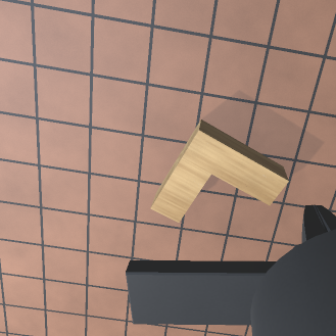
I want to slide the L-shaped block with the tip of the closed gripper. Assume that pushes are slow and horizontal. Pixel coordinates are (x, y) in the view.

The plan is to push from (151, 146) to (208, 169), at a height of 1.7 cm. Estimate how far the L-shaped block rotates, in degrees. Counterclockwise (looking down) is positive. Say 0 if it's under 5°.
0
